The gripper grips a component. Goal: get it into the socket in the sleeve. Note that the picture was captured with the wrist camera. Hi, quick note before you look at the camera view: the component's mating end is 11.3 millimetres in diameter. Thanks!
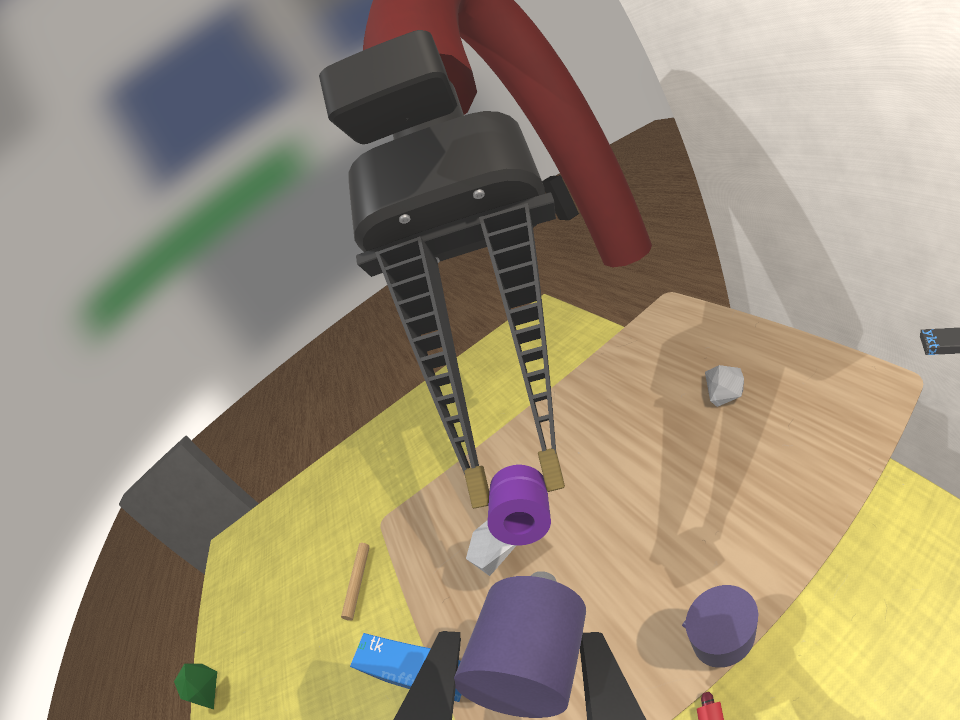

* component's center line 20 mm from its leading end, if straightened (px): (546, 629)
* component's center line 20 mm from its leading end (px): (529, 629)
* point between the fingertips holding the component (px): (520, 637)
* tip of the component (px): (543, 579)
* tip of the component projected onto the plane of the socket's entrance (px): (539, 522)

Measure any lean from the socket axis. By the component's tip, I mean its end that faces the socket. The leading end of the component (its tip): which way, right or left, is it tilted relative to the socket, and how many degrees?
Right, 14°

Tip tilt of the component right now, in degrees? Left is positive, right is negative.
-14°
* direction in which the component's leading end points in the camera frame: [0.30, -0.38, 0.88]
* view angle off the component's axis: 52°
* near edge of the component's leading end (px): (543, 571)

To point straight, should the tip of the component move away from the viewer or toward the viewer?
away

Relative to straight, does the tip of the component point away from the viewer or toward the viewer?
toward
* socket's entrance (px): (519, 523)
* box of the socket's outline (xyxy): [503, 511, 534, 534]
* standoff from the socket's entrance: 28.1 mm
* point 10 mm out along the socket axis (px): (519, 541)
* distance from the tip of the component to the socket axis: 7.4 mm
